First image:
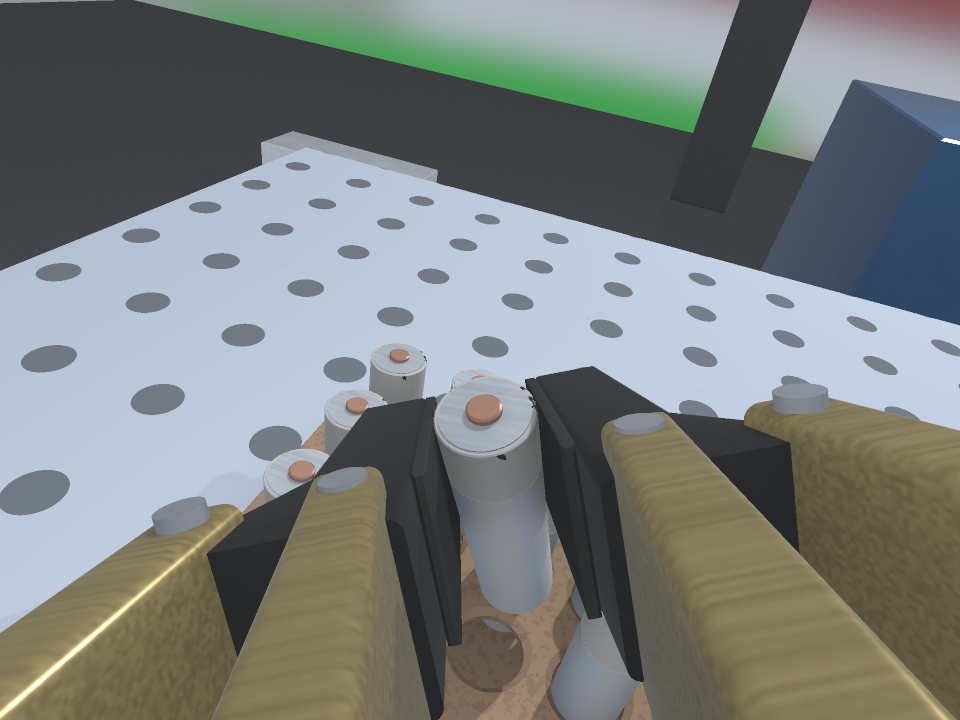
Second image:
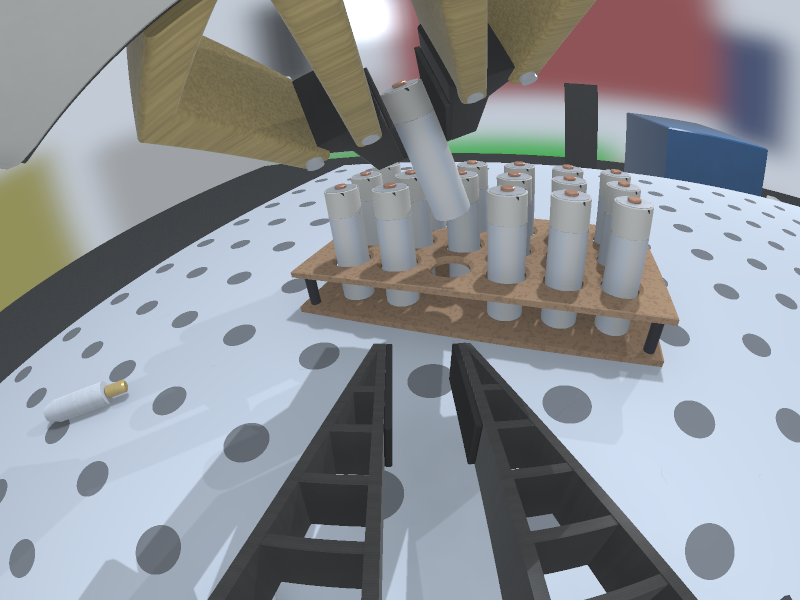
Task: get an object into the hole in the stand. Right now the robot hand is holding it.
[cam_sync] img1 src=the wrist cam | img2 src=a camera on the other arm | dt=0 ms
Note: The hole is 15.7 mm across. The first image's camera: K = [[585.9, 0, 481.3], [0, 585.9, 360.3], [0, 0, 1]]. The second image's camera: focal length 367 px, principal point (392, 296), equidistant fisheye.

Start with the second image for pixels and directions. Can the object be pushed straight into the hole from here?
Not yet. Swing the object's top 16° to the right and 10° further from the camera, pivoting on its bottom. Shift the object 1.8 mm to the left and 2.3 mm nearer to the camera. Then push it straight in.
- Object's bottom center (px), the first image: (516, 577)
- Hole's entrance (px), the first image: (488, 646)
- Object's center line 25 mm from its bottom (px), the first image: (503, 510)
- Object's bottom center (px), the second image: (452, 211)
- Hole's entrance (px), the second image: (450, 265)
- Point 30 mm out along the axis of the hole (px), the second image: (446, 192)
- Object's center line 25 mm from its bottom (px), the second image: (428, 151)
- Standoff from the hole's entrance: 21.9 mm
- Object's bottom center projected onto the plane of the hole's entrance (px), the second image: (454, 263)
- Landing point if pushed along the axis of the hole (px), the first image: (497, 637)
